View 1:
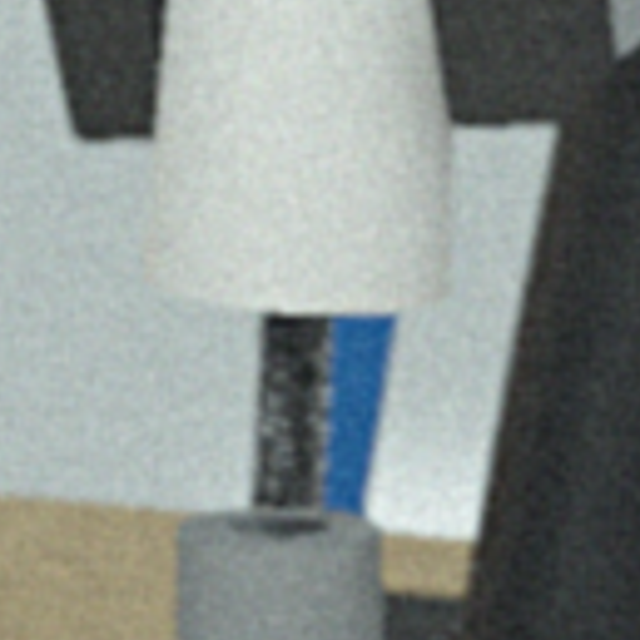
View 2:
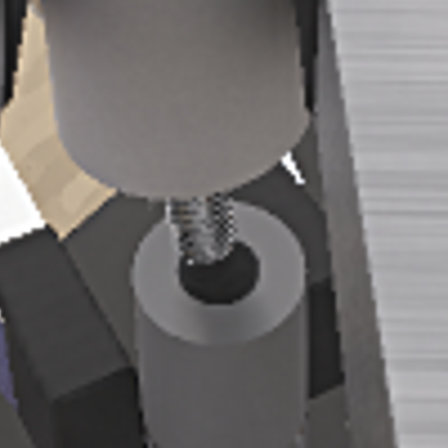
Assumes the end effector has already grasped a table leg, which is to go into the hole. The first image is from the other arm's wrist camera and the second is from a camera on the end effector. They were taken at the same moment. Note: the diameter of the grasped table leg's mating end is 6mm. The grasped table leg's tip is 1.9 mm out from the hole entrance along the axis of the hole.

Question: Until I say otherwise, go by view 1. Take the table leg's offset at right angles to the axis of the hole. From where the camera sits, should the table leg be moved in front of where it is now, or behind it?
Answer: behind

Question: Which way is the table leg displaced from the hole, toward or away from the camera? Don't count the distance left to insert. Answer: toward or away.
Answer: toward

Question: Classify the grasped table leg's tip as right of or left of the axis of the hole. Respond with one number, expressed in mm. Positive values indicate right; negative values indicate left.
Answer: 0.4

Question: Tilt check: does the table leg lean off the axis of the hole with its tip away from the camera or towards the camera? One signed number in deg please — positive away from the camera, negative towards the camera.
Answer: 4

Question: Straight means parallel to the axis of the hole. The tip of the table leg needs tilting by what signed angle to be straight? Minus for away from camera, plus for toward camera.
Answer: +4°

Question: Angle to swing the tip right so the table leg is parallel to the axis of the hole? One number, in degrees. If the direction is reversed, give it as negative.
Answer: 2

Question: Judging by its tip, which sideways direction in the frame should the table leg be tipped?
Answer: Right
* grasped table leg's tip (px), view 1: [285, 507]
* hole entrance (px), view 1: [279, 527]
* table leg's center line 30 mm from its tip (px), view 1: [307, 109]
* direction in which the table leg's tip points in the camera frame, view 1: [-0.05, 0.99, 0.16]
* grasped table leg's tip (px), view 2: [203, 240]
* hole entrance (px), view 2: [219, 270]
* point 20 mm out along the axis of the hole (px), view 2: [213, 113]
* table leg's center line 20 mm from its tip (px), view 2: [181, 73]
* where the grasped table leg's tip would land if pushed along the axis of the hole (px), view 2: [204, 254]
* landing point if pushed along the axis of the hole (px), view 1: [284, 533]
